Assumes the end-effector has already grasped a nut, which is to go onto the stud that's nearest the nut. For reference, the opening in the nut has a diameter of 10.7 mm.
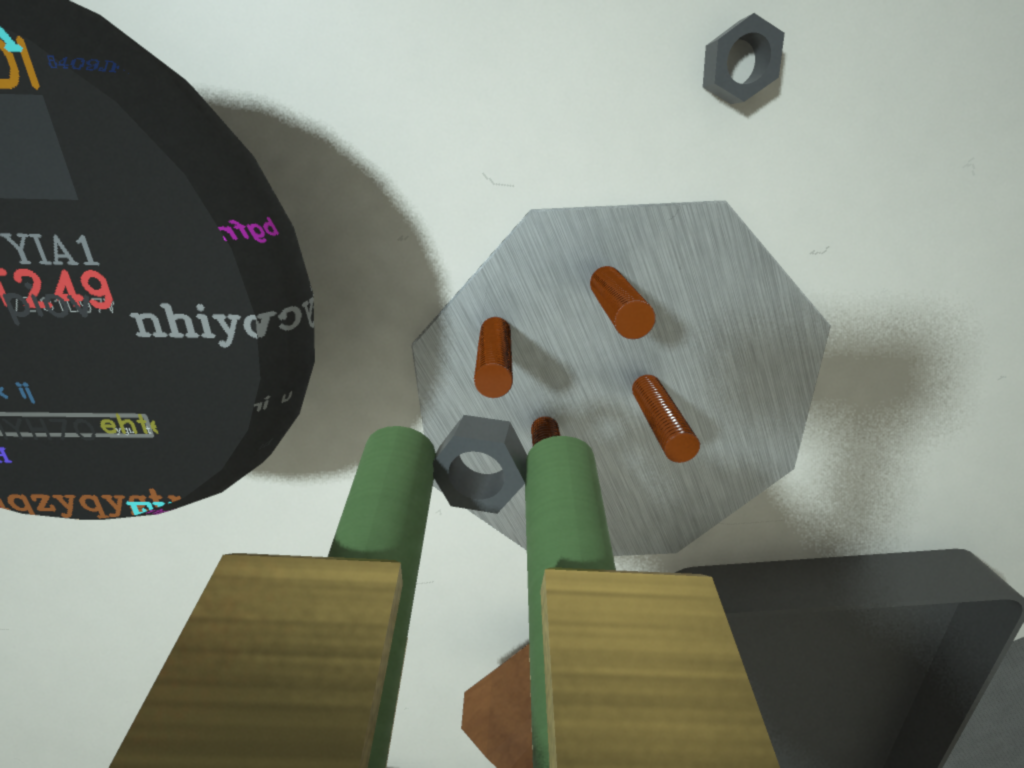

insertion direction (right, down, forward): [-0.02, -0.44, 0.90]
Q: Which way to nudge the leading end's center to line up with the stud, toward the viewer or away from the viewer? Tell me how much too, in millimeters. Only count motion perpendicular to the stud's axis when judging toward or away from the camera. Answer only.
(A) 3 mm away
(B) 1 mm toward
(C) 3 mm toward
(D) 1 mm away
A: C
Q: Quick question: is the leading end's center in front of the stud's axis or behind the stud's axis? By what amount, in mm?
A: behind, 3 mm
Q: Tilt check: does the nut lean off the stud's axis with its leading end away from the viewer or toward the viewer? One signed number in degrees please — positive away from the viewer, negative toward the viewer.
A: 1
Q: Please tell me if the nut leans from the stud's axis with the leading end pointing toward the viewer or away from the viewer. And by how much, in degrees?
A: away, 1 degree
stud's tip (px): (493, 381)
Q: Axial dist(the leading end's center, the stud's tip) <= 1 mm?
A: no
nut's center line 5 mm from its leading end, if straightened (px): (483, 466)
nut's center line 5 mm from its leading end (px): (479, 465)
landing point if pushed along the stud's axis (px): (488, 391)
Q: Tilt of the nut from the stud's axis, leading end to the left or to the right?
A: right
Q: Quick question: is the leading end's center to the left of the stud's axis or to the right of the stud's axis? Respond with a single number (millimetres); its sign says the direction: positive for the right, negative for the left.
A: -1
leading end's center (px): (484, 451)
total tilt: 9 degrees
